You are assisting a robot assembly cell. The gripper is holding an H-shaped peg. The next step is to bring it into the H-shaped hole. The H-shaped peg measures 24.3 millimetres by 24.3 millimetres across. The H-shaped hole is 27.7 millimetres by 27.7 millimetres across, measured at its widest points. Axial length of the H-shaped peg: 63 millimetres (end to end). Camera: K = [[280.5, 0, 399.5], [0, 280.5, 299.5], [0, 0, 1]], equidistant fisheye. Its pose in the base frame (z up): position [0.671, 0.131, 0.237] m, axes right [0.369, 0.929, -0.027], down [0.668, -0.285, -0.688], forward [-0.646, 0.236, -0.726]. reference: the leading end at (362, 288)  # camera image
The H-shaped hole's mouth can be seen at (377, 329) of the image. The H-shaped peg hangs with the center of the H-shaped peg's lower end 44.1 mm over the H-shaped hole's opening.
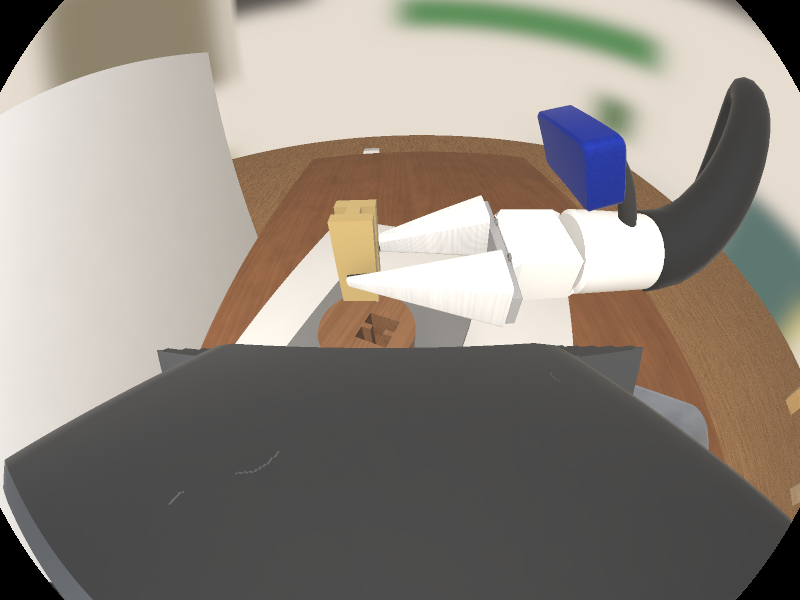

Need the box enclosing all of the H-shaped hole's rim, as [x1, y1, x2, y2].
[356, 312, 398, 347]
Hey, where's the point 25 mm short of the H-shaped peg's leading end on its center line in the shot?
(359, 261)
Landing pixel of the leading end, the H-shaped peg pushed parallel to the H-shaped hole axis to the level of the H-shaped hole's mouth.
(369, 326)
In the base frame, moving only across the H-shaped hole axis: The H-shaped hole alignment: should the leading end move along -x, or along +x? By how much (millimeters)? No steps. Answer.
5.2 mm +x
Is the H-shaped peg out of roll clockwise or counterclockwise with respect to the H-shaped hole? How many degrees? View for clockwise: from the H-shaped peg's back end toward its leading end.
22 degrees counterclockwise
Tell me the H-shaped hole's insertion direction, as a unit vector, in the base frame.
[0.00, 0.00, -1.00]
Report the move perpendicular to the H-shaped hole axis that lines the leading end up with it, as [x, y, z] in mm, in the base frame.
[5.2, 5.5, 0.0]
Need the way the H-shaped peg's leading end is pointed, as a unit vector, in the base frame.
[-0.04, -0.01, -1.00]
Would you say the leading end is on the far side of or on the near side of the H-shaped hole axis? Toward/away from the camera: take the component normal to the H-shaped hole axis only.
far side
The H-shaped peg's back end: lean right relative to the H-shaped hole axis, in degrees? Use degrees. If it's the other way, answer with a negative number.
1
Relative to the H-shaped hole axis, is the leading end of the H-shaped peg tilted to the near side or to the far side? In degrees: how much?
2 degrees to the far side
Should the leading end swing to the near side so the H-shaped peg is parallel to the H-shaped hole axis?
yes
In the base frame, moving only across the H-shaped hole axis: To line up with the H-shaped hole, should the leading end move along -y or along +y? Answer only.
+y
